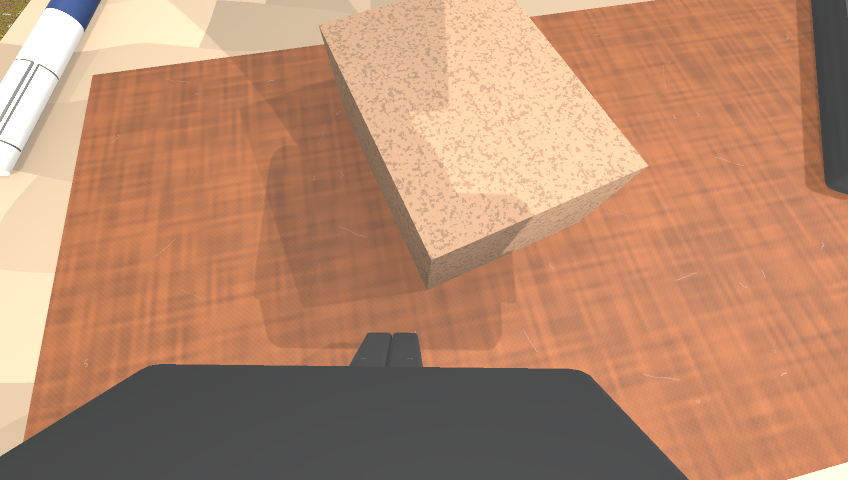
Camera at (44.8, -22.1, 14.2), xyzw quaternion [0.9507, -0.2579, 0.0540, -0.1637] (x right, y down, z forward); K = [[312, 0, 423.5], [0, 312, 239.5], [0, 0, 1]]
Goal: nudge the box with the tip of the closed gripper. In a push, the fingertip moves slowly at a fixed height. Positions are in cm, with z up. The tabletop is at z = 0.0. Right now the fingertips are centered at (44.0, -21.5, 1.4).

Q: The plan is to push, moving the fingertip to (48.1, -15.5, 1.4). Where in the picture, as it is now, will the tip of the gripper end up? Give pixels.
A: (408, 183)

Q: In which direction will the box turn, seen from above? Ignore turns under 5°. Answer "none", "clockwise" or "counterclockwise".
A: none
